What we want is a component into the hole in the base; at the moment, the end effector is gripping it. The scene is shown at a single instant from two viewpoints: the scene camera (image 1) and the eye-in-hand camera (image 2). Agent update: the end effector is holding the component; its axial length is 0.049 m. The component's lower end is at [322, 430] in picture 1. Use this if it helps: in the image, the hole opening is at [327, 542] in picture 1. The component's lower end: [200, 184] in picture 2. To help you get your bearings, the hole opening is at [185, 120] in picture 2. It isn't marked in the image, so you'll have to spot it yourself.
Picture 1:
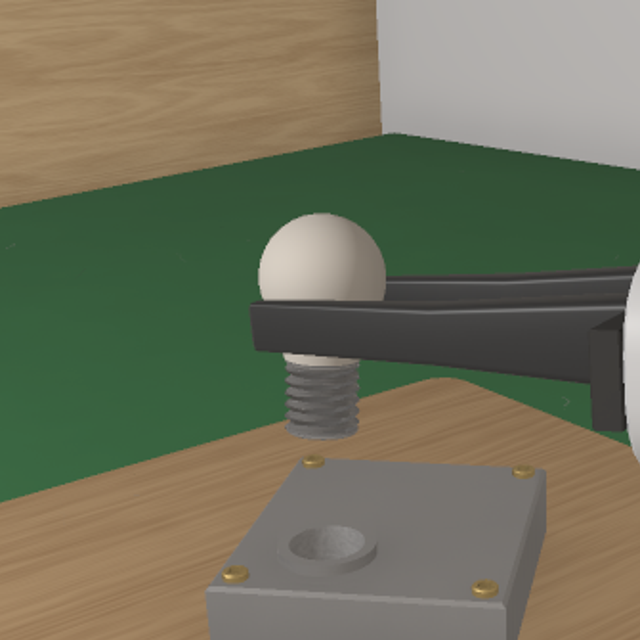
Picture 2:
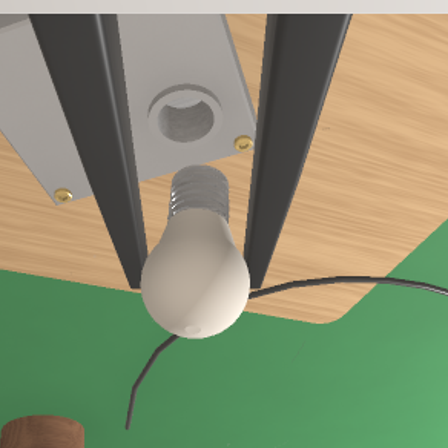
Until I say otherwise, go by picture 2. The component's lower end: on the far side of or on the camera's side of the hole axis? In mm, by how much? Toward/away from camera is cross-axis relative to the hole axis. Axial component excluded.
camera's side, 2.0 mm
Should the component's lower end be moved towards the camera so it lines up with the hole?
no
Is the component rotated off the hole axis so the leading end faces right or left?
right
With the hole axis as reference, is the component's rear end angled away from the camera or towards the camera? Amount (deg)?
towards, 1 deg
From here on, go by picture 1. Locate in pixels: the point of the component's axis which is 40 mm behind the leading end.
[323, 254]
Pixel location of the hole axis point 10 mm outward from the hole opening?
[324, 504]
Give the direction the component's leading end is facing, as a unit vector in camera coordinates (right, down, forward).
[-0.05, 0.95, 0.29]
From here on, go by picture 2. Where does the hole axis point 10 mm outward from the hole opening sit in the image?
[188, 142]
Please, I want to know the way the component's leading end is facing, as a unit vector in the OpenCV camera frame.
[0.03, -0.81, 0.58]
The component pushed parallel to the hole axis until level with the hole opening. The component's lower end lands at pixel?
[192, 114]
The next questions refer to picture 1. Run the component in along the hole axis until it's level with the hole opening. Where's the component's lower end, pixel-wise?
[330, 547]
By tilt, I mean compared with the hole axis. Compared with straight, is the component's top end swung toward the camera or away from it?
The top end is swung away from the camera.
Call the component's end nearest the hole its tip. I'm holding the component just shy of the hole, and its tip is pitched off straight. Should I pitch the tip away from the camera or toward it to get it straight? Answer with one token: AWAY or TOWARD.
AWAY
